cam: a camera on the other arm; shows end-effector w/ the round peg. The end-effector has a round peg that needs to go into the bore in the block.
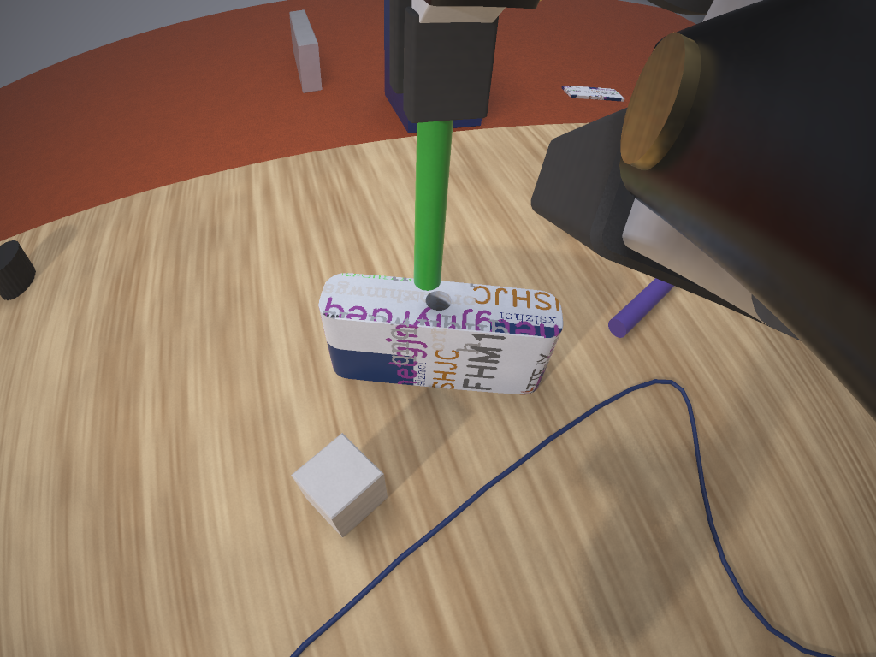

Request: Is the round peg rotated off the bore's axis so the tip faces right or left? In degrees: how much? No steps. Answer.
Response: 0.0 degrees
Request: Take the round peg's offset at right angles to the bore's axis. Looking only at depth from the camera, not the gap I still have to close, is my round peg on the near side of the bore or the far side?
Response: It's on the near side.
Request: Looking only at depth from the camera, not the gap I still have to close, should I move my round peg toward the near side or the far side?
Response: Toward the far side.
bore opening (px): (438, 300)
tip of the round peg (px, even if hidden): (427, 282)
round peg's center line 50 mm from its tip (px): (432, 163)
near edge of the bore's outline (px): (438, 310)
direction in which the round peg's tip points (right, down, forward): [-0.05, 0.62, 0.79]
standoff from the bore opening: 11.5 mm
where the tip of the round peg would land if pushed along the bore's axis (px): (426, 303)
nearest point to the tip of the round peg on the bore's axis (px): (440, 279)
